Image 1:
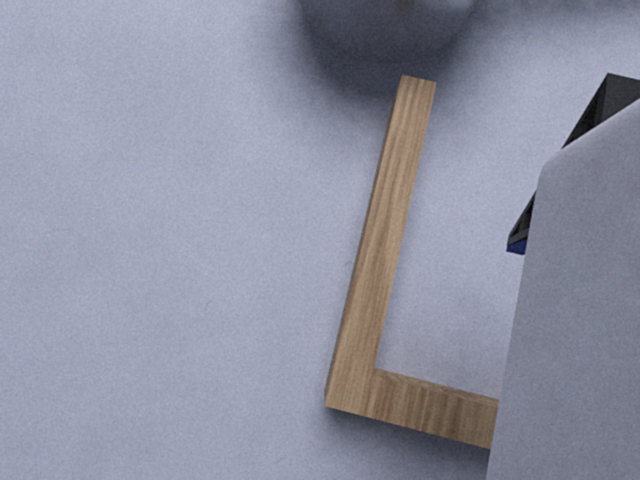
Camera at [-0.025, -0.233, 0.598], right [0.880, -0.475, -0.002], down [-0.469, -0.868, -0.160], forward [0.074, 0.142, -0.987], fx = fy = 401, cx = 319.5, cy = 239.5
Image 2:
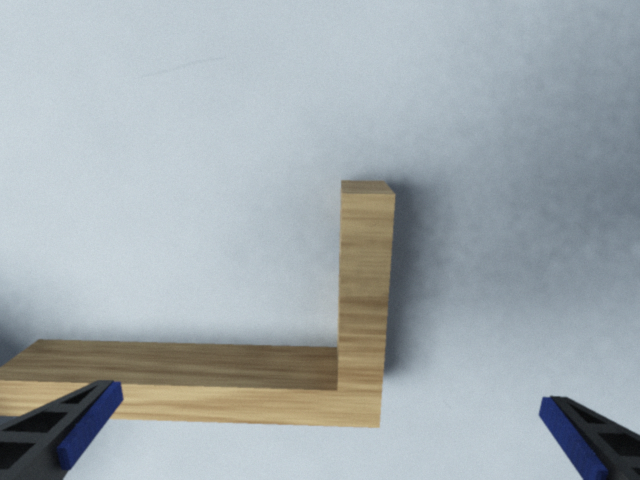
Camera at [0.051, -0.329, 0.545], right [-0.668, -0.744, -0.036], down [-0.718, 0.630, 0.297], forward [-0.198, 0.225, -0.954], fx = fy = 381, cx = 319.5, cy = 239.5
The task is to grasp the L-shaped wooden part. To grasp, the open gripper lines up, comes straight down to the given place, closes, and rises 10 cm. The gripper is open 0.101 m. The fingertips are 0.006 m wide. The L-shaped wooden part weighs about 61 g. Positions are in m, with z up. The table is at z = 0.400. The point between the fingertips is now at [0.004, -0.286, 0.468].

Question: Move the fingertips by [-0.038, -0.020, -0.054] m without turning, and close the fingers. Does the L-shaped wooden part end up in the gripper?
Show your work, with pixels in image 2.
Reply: Open fingertips: [303, 330] and [566, 338]
Their height above the table: 0.013 m
Way in: clear.
The fingers overlap it by 0.015 m from their tips.
Width at the pads: 0.016 m
Once gripped, the pads press on it head-on.
Weight: about 61 g
Center of mass: [245, 350], 0.046 m horizontally from the middle of where it's gripped
The pads can hold that.
Answer: Yes
